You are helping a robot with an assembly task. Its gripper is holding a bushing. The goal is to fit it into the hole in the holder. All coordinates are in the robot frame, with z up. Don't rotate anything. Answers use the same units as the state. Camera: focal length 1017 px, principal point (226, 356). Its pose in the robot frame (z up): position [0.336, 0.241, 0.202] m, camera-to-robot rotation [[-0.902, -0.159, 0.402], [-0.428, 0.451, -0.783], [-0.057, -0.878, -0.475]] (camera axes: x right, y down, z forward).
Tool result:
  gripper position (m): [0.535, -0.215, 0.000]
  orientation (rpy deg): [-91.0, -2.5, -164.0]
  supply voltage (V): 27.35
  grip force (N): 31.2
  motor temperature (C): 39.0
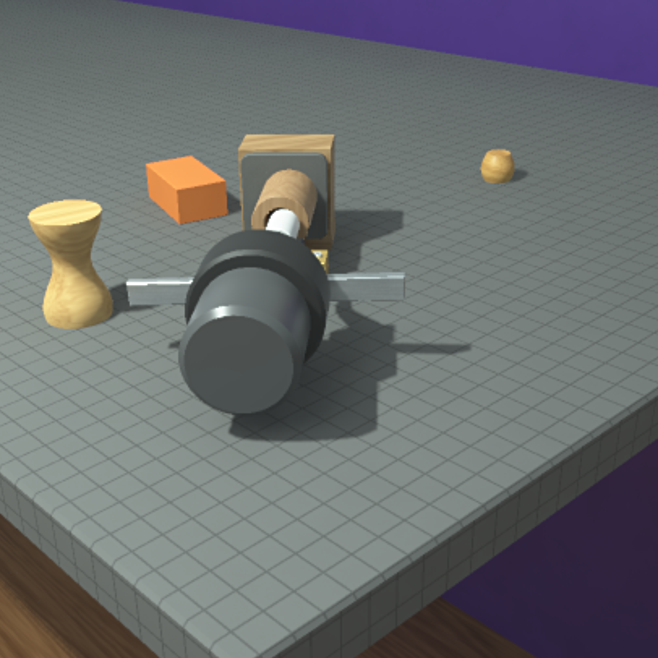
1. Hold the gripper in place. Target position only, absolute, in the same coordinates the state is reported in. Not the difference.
[0.535, -0.215, 0.000]
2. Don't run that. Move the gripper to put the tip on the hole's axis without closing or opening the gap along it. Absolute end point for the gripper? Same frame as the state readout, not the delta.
[0.538, -0.214, -0.001]
